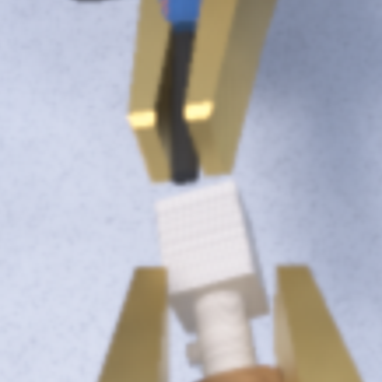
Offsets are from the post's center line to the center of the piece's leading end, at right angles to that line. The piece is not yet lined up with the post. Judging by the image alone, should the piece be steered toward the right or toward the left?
Toward the left
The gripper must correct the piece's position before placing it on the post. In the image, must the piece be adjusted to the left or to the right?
To the left
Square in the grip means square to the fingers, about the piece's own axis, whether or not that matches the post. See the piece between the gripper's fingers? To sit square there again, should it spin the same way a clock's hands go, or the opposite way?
It should spin the same way as a clock's hands, by 15°.
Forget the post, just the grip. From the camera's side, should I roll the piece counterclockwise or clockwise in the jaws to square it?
clockwise
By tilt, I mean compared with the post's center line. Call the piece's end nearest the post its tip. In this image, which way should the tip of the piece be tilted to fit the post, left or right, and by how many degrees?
Right, 6 degrees
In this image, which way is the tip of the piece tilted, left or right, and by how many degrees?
Left, 6 degrees
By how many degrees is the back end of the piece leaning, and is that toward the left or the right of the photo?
6°, toward the right.
